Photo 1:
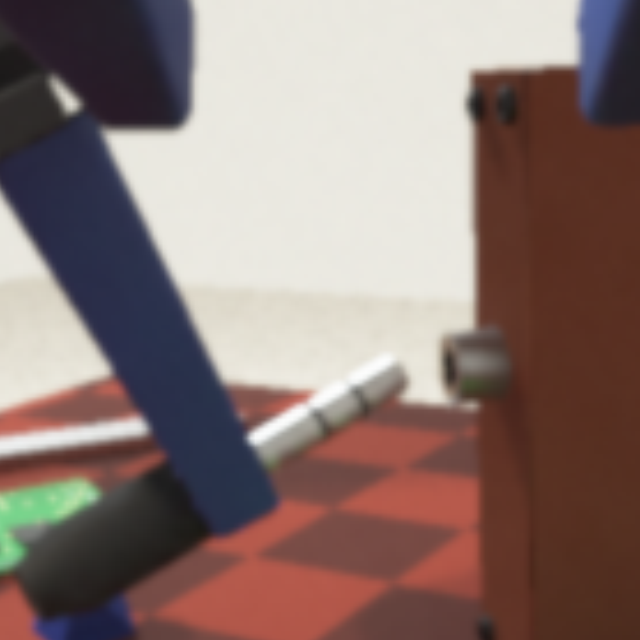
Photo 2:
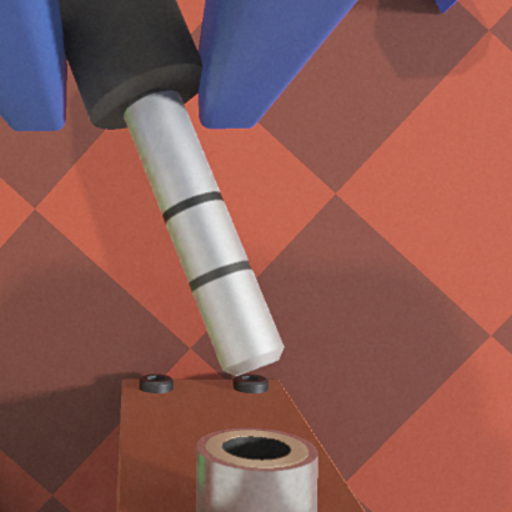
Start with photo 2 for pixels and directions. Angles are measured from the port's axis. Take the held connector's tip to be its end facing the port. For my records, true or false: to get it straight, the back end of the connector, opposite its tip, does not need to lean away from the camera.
True
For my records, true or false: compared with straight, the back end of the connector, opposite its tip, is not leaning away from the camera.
False
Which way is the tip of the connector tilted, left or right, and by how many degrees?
Right, 22 degrees
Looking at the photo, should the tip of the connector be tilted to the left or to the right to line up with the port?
To the left.
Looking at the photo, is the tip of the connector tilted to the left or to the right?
To the right.
